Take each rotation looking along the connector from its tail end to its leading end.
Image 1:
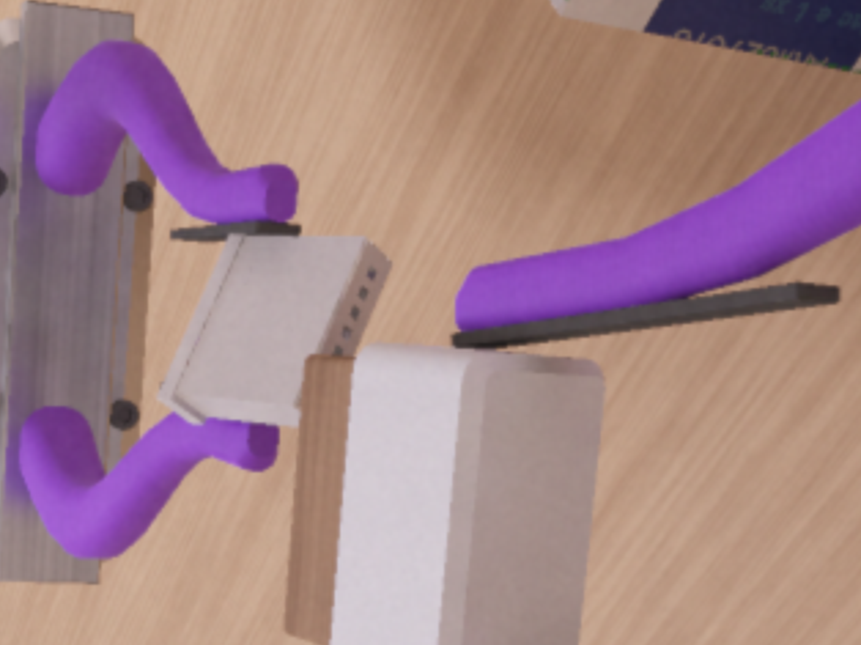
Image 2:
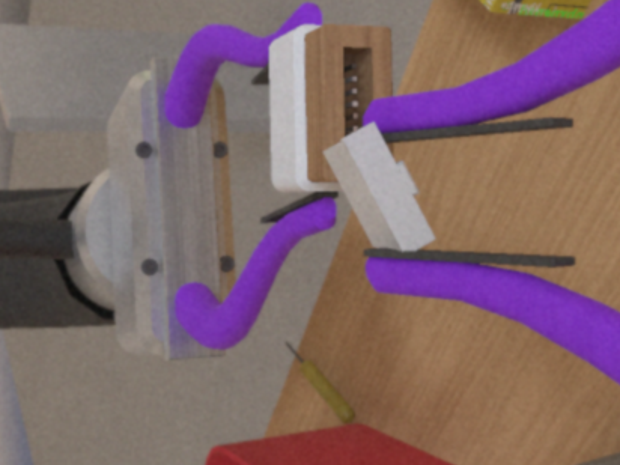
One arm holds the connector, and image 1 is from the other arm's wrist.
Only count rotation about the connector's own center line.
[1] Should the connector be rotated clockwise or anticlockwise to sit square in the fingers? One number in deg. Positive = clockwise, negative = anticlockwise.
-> +27
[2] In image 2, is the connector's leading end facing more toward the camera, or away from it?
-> Away
